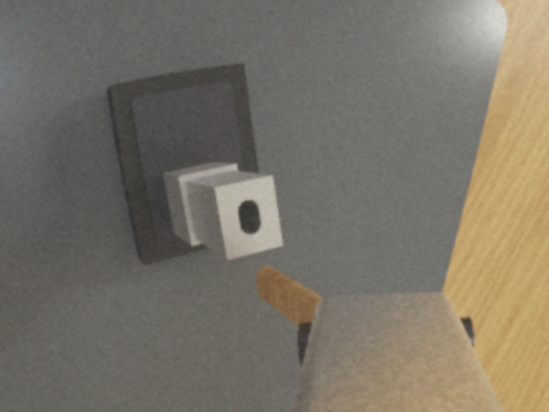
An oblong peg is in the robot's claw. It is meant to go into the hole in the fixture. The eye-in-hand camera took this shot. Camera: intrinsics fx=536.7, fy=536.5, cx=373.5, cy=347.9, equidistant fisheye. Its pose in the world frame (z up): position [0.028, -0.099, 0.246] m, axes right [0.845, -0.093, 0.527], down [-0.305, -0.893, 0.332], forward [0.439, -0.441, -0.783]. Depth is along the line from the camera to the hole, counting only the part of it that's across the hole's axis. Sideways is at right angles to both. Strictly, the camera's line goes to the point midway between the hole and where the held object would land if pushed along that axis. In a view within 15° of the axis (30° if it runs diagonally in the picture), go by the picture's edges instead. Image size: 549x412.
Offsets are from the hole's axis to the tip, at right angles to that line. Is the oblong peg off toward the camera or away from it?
away
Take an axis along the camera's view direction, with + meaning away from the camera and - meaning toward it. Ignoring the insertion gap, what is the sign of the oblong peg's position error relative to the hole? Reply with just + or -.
+
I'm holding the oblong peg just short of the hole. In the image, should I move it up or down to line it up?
up
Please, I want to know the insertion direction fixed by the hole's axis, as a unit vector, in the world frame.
[0.00, 0.00, -1.00]
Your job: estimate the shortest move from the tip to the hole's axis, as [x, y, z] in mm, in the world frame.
[2.5, 16.8, 0.0]
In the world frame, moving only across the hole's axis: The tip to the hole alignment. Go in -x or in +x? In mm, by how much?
+x, 2.5 mm
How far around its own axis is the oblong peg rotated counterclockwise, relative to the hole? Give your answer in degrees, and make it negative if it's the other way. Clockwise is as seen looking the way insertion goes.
-2
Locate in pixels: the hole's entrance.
(249, 217)
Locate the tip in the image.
(266, 282)
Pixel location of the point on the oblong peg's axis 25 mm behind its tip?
(304, 308)
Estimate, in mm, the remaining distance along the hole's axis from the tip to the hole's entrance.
13.4 mm
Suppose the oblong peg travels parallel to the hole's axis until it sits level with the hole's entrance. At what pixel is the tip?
(251, 272)
